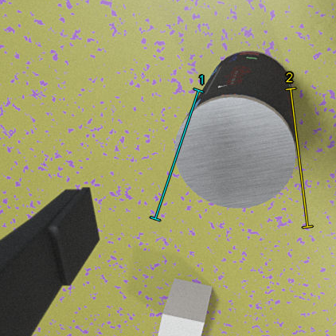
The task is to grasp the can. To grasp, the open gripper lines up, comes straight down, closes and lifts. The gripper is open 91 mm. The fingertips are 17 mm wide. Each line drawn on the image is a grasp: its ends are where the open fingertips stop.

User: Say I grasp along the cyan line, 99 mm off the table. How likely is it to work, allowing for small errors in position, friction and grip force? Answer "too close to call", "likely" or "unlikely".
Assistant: unlikely
